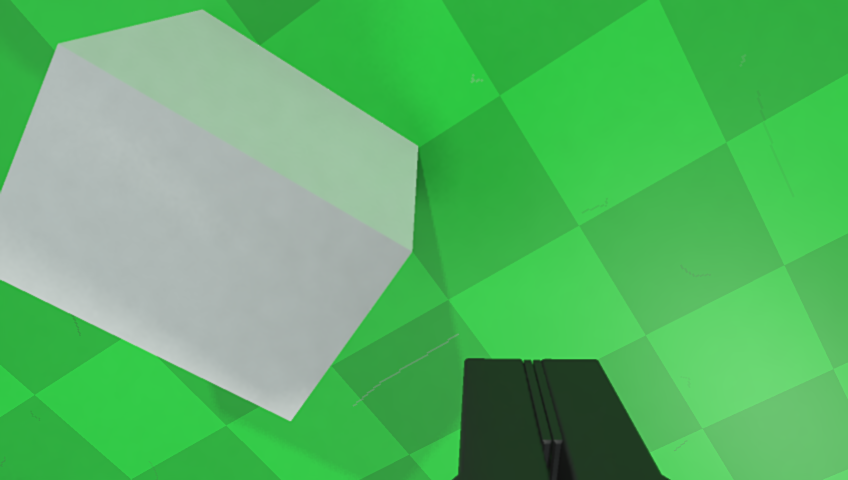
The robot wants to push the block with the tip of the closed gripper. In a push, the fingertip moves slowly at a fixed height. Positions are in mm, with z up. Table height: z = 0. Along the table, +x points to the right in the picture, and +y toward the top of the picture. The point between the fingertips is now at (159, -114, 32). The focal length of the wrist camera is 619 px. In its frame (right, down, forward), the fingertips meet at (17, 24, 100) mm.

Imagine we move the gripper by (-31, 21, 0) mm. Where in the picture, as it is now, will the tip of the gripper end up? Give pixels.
(327, 272)

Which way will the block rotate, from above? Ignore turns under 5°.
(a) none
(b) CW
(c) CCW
a
